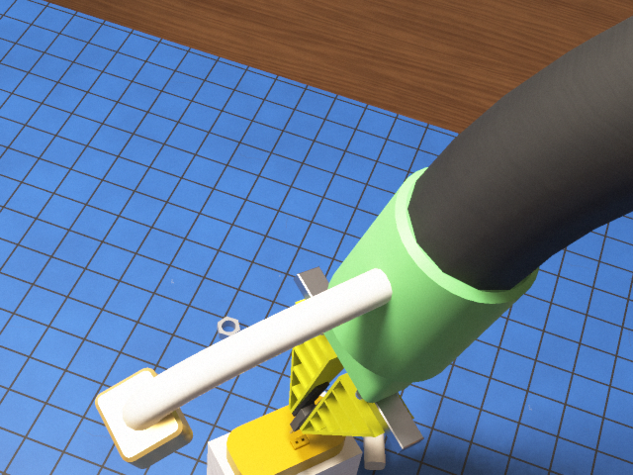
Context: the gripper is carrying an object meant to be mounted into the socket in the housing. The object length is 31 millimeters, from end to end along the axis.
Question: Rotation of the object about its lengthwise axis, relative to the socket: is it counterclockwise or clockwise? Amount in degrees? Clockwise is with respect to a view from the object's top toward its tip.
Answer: Can't tell exactly from this view: somewhere between 6° clockwise and 24° counterclockwise. A closer look or another angle would help.

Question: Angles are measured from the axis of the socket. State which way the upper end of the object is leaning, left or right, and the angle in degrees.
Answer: Right, 12 degrees

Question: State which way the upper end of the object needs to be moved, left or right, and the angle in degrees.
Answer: Left, 12 degrees

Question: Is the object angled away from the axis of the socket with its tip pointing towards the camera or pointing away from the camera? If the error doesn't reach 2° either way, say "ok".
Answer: Away

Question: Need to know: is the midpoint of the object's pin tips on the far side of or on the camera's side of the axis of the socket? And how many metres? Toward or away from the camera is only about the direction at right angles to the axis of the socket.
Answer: Far side, 0.001 m

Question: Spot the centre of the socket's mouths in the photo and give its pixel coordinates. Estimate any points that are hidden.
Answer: (300, 440)

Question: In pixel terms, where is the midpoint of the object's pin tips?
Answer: (293, 431)

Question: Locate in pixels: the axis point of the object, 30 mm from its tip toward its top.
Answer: (309, 409)

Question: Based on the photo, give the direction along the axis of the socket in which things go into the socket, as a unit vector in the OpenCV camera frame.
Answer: [-0.10, 0.62, 0.78]

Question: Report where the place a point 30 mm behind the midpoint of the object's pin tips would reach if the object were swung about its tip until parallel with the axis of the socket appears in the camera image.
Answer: (298, 402)

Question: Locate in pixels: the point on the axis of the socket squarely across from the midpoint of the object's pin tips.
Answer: (301, 433)

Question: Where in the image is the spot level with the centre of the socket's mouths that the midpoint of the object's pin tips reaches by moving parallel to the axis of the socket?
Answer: (292, 438)

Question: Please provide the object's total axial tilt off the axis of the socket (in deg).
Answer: 13°

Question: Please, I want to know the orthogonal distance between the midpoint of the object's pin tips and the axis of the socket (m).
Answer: 0.004 m
